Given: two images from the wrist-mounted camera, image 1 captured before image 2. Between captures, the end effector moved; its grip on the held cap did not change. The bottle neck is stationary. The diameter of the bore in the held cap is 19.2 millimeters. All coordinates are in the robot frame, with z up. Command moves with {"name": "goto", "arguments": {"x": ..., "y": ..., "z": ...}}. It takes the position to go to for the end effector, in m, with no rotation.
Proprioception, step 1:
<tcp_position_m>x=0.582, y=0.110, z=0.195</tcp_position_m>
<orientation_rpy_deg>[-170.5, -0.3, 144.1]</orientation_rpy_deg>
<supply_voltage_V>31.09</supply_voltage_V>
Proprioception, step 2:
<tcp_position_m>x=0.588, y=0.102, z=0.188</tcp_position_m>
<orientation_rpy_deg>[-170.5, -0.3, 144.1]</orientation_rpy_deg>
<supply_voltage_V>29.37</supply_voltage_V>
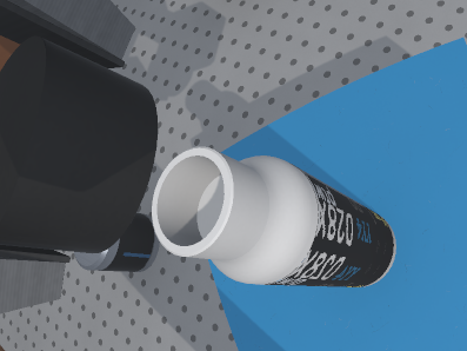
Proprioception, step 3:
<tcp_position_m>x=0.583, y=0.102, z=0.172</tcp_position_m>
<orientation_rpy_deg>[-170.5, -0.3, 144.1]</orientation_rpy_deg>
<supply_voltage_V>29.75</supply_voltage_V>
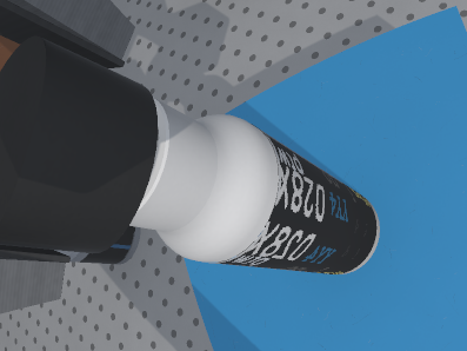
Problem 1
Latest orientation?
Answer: [-170.5, -0.3, 144.1]

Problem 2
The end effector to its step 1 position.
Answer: {"name": "goto", "arguments": {"x": 0.582, "y": 0.110, "z": 0.195}}
